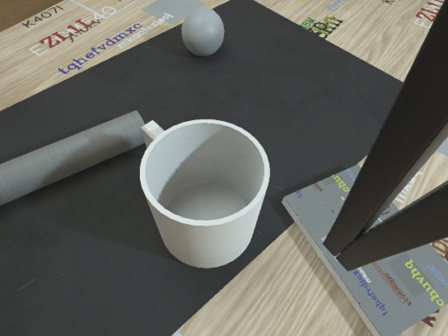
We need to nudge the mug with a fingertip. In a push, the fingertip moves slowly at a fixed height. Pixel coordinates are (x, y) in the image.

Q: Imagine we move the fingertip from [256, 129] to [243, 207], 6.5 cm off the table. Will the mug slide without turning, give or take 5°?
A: No.
